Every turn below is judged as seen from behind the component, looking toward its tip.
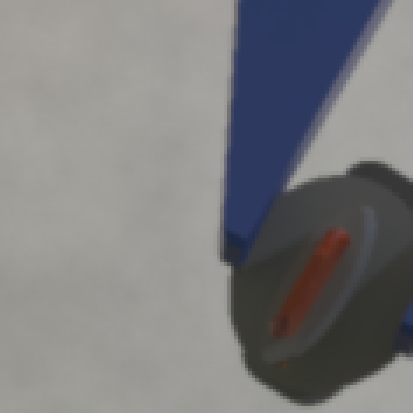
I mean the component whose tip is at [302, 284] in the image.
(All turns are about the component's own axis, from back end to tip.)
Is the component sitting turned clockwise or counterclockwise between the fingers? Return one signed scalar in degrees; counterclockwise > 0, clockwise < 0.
4
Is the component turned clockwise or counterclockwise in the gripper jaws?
counterclockwise
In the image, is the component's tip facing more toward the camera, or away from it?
toward
